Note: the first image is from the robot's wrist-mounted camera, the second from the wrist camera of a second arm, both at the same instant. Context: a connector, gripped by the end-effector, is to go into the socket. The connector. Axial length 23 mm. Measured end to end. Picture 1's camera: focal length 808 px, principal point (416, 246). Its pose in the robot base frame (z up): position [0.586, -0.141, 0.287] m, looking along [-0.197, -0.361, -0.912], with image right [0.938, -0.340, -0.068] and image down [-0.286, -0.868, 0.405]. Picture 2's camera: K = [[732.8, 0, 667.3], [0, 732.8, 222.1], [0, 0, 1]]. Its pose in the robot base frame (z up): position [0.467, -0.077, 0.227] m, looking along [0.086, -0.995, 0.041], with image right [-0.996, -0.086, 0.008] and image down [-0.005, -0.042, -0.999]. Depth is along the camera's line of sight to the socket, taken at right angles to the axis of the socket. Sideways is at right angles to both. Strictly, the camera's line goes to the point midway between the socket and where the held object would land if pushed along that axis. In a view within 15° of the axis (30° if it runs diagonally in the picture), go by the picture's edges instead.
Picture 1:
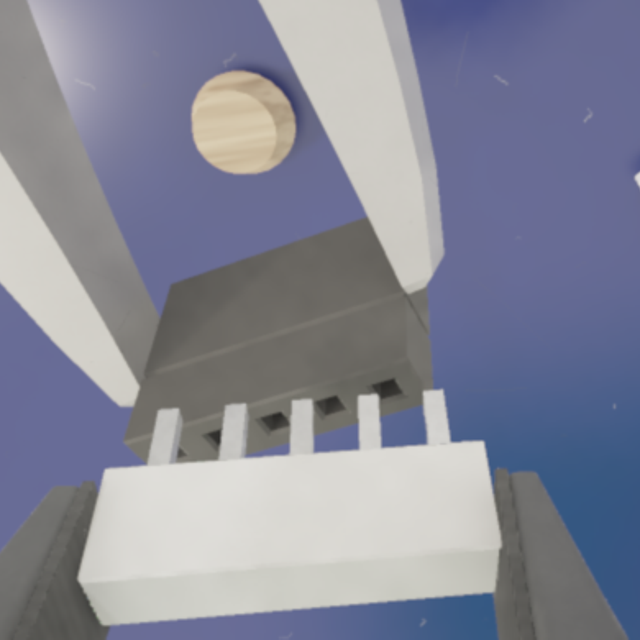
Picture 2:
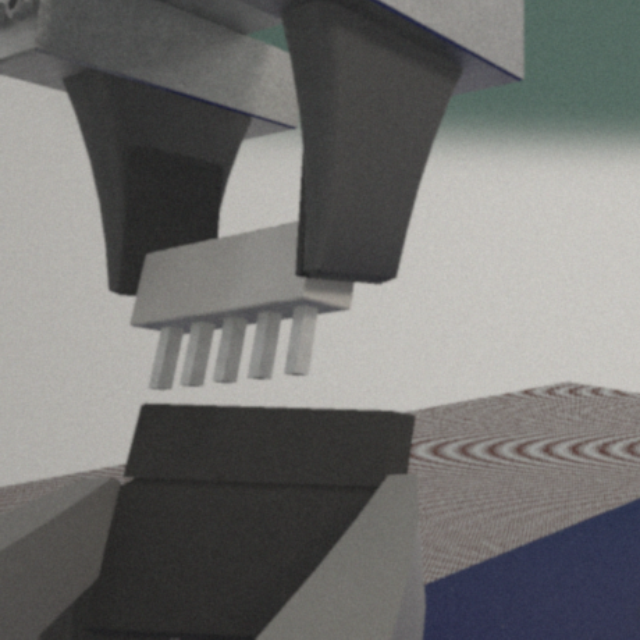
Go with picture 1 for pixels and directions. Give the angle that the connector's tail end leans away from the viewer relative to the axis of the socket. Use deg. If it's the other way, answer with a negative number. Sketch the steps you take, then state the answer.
Leading end at (303, 406)
20 mm back along its center line: (298, 557)
If it were straight, that would be at (288, 558)
The difference has a component of 1.1 px toward the viewer
At about 5.14 px/mm, that's 1.1 / 5.14 = 0.2 mm
Its tail end leans asin(0.2 / 20) = 1° that way, so its leading end points away from the viewer
Answer: -1
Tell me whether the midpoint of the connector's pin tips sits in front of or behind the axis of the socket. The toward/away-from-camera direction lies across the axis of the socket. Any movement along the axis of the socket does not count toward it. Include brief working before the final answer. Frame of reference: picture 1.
Picture 1: leading end at (303, 406), socket at (275, 424)
Picture 2: leading end at (224, 382), socket at (282, 408)
Let g be the gap along the axis, d the offset away from picture 1's camera, and s the offset to the right in picture 1
s ≈ 3.2 mm
In picture 1 it looks -2.5 mm out along the axis: 0.79 g + 0.62 d - 0.01 s = -2.5
In picture 2 it looks -8.9 mm across the axis (right is positive): 0.88 d - 0.47 s = -8.9
Solving: g = 3.5 mm, d = -8.4 mm
Answer: In front
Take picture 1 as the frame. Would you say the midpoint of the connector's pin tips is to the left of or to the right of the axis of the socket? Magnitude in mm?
3.2 mm right
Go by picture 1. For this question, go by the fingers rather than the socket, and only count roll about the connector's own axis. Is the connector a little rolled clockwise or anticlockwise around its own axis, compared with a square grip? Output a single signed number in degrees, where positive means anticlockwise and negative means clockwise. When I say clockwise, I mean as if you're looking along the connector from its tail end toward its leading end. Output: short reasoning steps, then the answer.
Across its leading end, its midline runs from (160, 416) to (442, 396)
Square in the fingers, that would run from (160, 416) to (442, 396)
So it's rolled about 0°
Answer: 0
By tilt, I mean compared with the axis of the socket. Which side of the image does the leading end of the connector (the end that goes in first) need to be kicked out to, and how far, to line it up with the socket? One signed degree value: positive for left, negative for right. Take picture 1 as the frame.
-3°
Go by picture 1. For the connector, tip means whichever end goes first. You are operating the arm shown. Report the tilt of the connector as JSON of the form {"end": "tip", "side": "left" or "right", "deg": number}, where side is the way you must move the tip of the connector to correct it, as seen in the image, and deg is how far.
{"end": "tip", "side": "right", "deg": 3}
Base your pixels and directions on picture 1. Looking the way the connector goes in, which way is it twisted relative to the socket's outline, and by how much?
Clockwise, 21°
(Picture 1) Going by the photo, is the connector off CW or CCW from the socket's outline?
It's off 21° CW.
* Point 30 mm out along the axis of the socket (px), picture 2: (316, 235)
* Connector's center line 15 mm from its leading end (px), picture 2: (241, 290)
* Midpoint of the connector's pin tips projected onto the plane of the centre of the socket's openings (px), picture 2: (219, 404)
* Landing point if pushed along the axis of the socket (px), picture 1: (305, 384)
